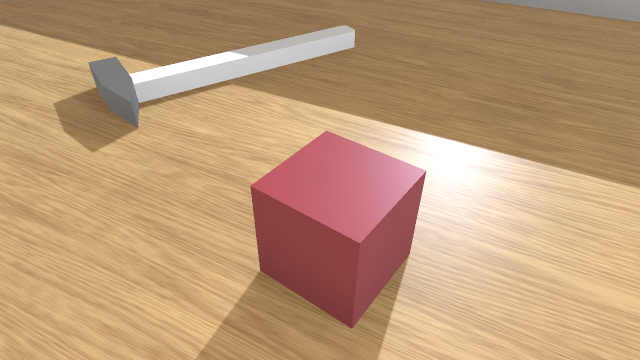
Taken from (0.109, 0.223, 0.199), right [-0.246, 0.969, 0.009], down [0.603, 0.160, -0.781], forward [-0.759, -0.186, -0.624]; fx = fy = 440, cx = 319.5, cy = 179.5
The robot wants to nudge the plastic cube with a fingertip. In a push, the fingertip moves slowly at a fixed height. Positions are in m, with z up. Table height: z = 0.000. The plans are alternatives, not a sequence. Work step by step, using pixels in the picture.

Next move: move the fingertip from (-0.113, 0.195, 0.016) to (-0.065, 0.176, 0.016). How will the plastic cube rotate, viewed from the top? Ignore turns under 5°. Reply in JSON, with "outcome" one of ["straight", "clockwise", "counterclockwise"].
Center of mass: (338, 223)
Path: (360, 187) to (312, 232)
Looking along the push, its line passes 0.017 m right of the center of mass.
Pushing on the right turns it counterclockwise.
Answer: {"outcome": "counterclockwise"}

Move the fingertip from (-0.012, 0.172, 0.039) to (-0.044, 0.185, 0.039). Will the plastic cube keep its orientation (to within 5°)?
Center of mass: (338, 223)
Path: (275, 275) to (319, 232)
The line of the push goes through the center of mass.
That leaves almost no lever to turn it.
Answer: Yes
